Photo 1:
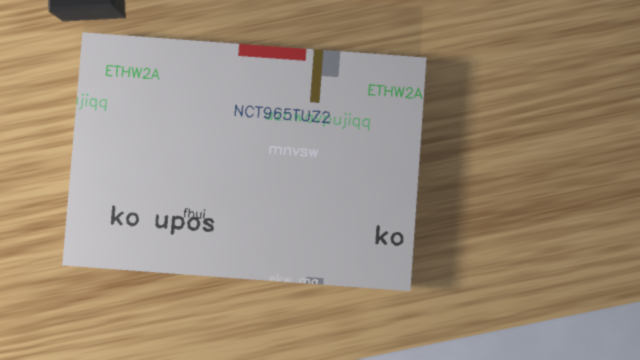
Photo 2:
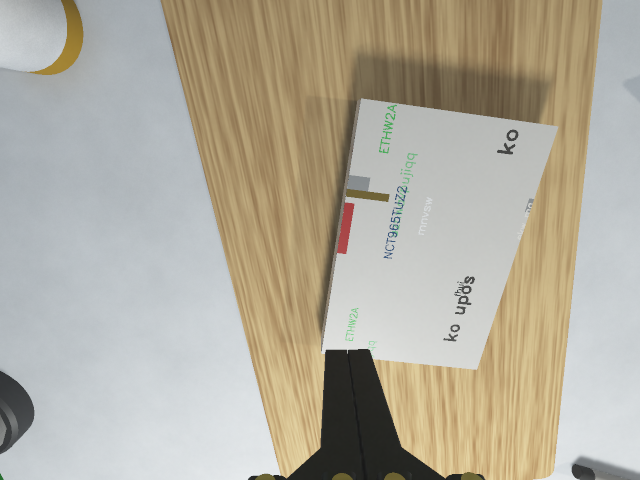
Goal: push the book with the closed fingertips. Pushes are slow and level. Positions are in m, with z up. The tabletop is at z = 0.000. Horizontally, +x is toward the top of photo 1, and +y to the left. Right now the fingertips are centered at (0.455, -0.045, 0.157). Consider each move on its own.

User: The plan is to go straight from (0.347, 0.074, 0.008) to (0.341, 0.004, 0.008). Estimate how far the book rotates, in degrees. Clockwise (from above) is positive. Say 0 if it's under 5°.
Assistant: -15

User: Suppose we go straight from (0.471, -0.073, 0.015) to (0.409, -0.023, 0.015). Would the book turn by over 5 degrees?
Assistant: Yes.

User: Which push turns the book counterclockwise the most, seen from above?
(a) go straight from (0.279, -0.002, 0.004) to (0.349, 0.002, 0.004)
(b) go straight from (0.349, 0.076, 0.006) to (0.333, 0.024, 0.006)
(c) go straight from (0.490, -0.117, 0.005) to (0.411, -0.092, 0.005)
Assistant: (b)

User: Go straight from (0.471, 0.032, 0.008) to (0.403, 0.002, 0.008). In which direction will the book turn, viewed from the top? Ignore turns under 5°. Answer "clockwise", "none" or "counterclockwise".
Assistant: counterclockwise

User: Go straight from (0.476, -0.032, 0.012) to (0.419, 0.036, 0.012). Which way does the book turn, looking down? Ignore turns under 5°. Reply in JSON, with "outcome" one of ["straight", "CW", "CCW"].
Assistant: {"outcome": "CCW"}

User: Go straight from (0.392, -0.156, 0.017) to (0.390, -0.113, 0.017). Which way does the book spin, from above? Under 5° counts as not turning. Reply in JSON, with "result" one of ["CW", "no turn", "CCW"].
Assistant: {"result": "no turn"}

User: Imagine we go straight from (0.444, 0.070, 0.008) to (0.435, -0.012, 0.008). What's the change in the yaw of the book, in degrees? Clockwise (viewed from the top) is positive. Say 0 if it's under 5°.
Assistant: 16

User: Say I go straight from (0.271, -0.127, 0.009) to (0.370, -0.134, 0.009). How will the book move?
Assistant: It slides, and turns counterclockwise by about 25° (seen from above).
